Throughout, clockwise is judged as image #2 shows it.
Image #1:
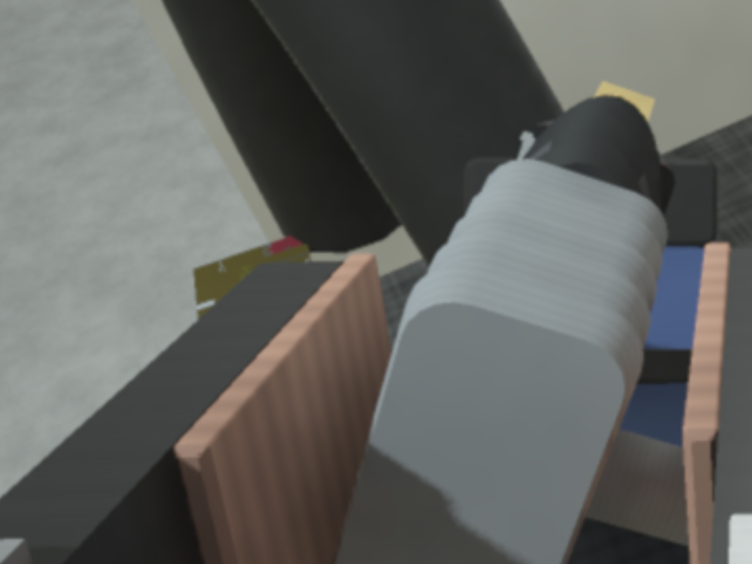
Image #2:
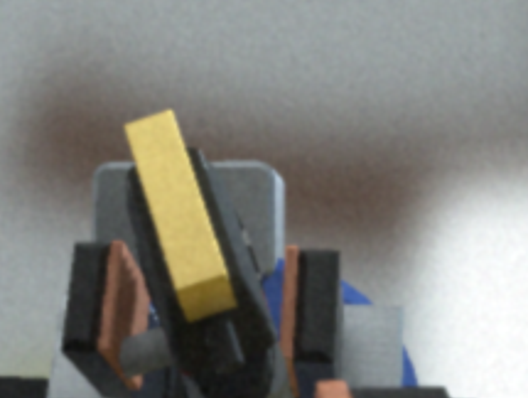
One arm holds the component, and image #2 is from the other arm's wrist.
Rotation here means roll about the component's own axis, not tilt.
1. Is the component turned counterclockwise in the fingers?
Yes
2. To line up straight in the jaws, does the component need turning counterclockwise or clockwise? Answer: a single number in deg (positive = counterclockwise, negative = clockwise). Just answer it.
-22
